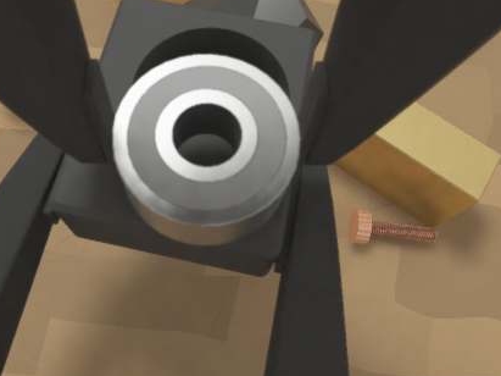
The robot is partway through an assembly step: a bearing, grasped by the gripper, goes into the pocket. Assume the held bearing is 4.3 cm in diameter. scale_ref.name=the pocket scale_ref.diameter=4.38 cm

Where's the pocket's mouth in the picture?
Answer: (210, 93)
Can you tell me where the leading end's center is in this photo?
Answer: (206, 162)
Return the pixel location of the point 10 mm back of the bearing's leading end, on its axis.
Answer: (206, 147)
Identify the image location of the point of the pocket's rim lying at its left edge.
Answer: (131, 91)
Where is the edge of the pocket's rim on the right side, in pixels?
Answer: (289, 94)
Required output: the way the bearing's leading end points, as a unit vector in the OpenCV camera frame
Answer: [-0.04, 0.40, 0.92]
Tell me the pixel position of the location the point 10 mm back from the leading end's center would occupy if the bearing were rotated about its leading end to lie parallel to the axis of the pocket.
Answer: (206, 147)
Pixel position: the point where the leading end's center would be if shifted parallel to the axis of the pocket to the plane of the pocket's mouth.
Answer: (206, 165)
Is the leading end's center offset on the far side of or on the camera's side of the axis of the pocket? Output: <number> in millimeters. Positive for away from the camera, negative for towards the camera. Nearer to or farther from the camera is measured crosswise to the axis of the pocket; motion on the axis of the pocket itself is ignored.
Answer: -21.4
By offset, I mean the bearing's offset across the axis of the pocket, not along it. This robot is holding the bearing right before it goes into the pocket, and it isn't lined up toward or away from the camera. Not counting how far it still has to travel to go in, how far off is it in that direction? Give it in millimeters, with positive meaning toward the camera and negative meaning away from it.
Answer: +21.4 mm
